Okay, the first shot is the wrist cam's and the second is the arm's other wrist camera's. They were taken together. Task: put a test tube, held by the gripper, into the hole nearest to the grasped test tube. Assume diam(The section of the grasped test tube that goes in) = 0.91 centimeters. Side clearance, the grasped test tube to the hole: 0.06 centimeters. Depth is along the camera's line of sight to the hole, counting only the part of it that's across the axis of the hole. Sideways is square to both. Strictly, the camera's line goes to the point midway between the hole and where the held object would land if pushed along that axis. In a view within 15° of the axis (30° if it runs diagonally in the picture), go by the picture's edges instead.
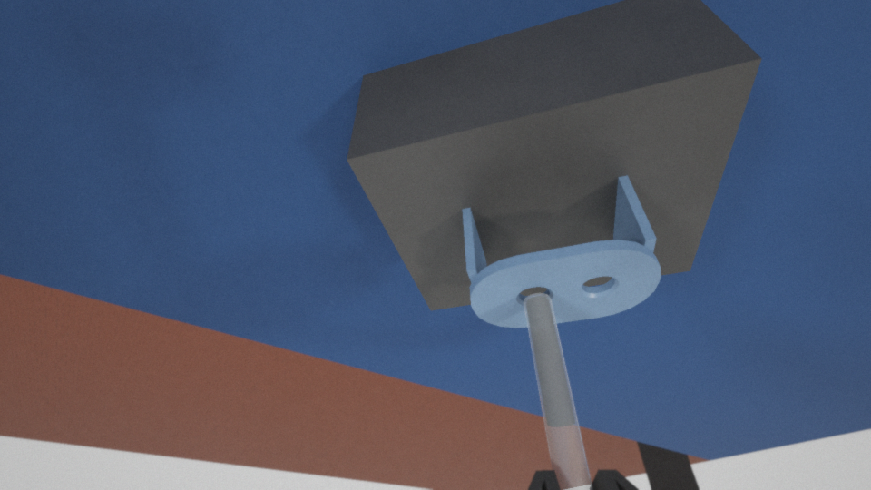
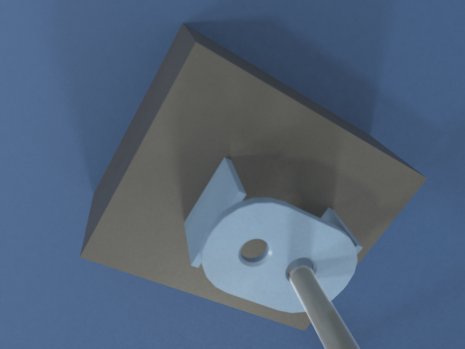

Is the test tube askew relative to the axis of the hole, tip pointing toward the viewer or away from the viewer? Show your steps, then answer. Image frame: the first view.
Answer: Tip at [536, 299]
50 mm back along its center line: [568, 462]
If it were straight, that would be at [568, 461]
The difference has a component of 1.6 px away from the viewer
At about 0.87 px/mm, that's 1.6 / 0.87 = 1.8 mm
Its tail end leans asin(1.8 / 50) = 2° that way, so its tip points toward the viewer
Answer: toward
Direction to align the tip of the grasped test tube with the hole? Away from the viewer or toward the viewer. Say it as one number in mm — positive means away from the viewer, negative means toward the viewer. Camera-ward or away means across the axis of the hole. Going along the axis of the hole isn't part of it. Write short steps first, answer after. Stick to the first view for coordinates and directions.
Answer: The first view: tip at [536, 299], hole at [534, 297]
The second view: tip at [300, 274], hole at [301, 270]
Let g be the gap along the axis, d the offset away from the first view's camera, and s the offset to the right in the first view
s ≈ 0.5 mm
In the first view it looks 0.8 mm out along the axis: 0.85 g + 0.53 d = 0.8
In the second view it looks 0.9 mm out along the axis: 0.7 g - 0.4 d - 0.6 s = 0.9
Solving: g = 1.3 mm, d = -0.6 mm
Answer: 0.6
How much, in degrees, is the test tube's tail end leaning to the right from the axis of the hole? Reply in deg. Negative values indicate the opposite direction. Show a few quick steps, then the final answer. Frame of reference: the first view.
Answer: Tip at [536, 299]
50 mm back along its center line: [568, 462]
If it were straight, that would be at [568, 461]
The difference has a component of 0.4 px to the right
At about 3.92 px/mm, that's 0.4 / 3.92 = 0.1 mm
Its tail end leans asin(0.1 / 50) = 0° that way
Answer: 0
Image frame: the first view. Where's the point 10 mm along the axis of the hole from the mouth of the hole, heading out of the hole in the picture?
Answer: [539, 323]
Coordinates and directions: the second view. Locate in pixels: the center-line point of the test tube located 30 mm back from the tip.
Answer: [334, 334]
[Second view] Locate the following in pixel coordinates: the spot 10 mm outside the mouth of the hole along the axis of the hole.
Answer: [310, 288]
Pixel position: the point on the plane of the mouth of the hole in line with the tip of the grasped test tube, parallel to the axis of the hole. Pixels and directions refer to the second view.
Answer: [299, 271]
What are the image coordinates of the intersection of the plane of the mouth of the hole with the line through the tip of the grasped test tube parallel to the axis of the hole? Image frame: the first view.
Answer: [536, 295]
